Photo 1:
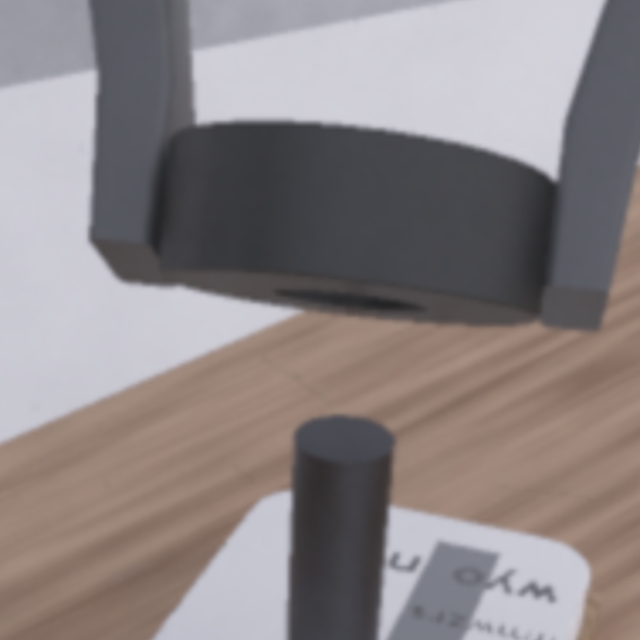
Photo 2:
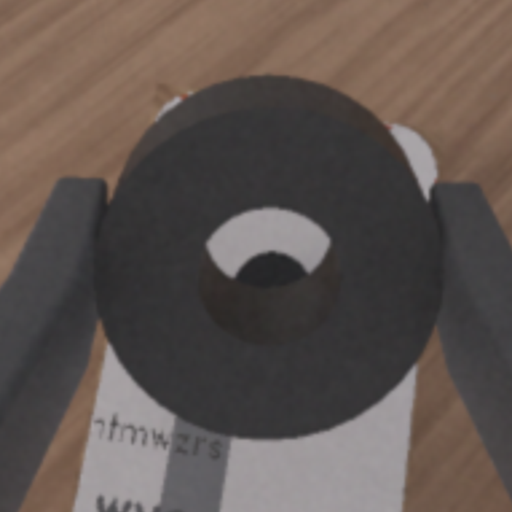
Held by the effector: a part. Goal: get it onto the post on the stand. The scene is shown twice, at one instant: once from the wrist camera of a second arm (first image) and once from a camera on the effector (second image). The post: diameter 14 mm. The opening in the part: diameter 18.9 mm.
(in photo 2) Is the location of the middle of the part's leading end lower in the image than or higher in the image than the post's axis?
Higher
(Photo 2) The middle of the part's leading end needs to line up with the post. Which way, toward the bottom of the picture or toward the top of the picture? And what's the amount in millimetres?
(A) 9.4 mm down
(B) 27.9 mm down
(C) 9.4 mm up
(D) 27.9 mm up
A
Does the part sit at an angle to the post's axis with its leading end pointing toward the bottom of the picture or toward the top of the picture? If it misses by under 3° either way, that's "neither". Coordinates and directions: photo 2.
Up
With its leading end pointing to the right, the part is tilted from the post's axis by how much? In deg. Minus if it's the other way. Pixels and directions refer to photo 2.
-1
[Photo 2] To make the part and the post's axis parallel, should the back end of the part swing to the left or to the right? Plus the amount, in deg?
Left, 1°
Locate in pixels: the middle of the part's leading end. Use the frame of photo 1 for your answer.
(350, 301)
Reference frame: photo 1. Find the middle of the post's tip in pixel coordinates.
(344, 437)
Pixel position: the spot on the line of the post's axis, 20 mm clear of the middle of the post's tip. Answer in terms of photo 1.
(352, 298)
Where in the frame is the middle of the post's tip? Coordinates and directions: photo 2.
(272, 294)
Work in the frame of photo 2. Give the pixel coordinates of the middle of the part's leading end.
(268, 227)
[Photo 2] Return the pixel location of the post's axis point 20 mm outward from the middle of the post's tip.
(273, 295)
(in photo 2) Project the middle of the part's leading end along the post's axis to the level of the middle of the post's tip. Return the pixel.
(267, 235)
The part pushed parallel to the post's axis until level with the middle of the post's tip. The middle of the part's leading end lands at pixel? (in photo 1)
(340, 470)
